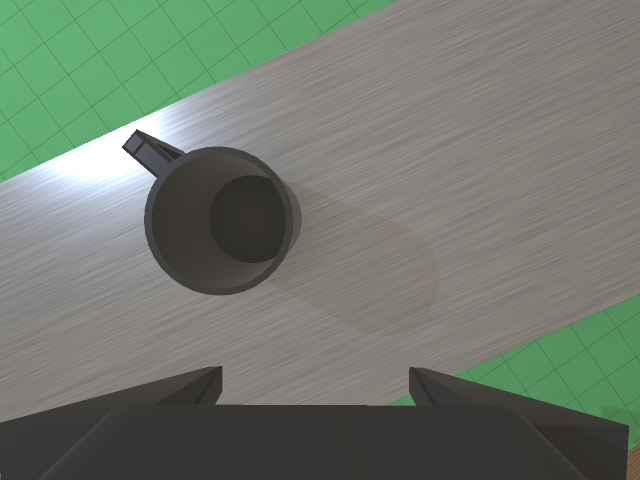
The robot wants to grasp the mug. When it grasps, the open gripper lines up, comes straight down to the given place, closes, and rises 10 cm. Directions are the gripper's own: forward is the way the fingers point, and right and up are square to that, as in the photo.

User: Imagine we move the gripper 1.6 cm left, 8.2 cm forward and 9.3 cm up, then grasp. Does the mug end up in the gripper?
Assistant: No.

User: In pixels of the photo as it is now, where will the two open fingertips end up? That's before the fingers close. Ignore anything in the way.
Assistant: (227, 148) and (348, 149)
